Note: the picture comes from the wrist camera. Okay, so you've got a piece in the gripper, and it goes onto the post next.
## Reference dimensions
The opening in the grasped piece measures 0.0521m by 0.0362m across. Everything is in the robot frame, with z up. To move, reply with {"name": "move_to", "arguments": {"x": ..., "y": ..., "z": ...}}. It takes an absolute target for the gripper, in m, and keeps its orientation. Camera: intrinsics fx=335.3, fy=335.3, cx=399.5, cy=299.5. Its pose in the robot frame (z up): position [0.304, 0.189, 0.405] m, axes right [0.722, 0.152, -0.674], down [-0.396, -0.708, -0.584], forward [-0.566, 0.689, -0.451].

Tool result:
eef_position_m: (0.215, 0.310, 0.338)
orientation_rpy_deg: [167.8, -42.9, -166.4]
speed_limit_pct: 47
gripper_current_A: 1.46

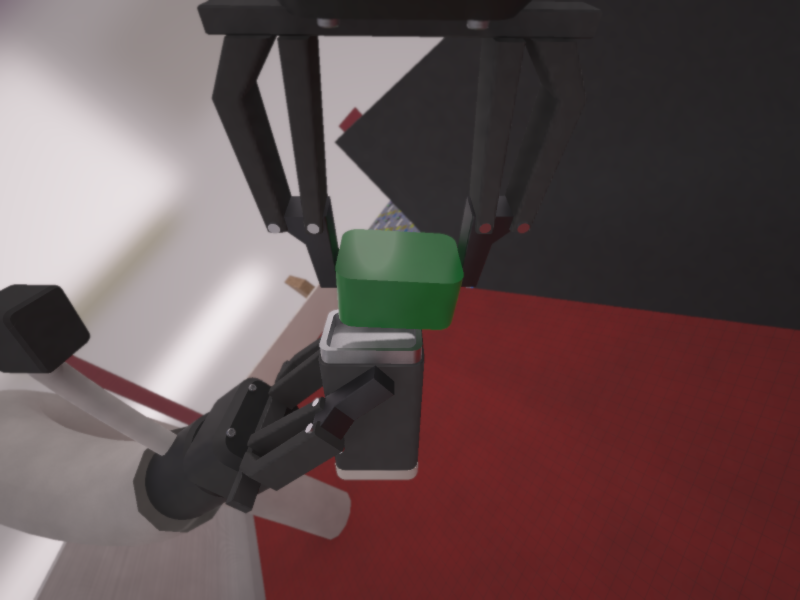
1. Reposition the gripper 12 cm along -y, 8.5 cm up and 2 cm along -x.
{"name": "move_to", "arguments": {"x": 0.195, "y": 0.190, "z": 0.423}}
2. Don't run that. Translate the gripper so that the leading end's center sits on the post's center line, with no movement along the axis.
{"name": "move_to", "arguments": {"x": 0.209, "y": 0.301, "z": 0.347}}
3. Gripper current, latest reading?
1.46 A
